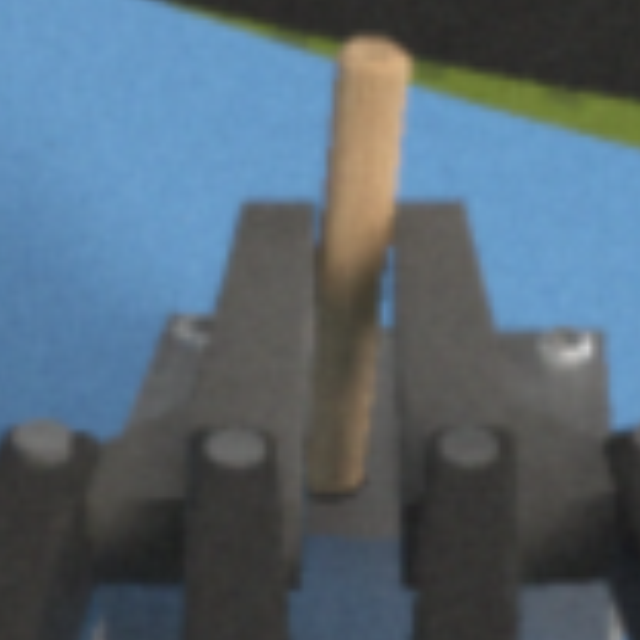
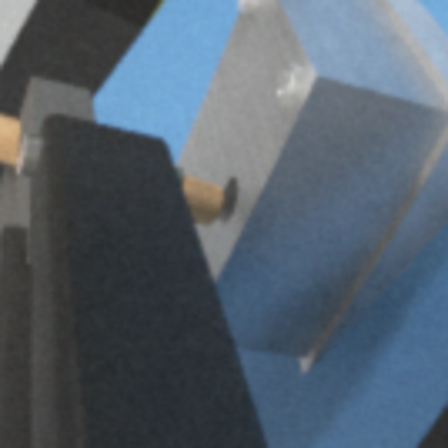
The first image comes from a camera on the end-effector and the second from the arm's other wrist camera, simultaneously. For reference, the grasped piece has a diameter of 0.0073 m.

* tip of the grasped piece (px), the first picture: (328, 479)
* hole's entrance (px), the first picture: (328, 479)
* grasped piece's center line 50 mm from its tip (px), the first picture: (368, 99)
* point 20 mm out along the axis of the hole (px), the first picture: (327, 345)
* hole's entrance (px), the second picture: (228, 200)
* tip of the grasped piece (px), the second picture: (217, 207)
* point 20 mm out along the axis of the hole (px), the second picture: (120, 176)
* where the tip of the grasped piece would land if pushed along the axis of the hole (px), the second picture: (232, 210)
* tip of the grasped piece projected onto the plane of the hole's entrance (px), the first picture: (328, 496)
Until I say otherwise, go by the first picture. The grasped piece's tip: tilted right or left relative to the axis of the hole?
left
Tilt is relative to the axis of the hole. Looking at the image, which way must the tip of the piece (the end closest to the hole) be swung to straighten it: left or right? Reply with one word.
right
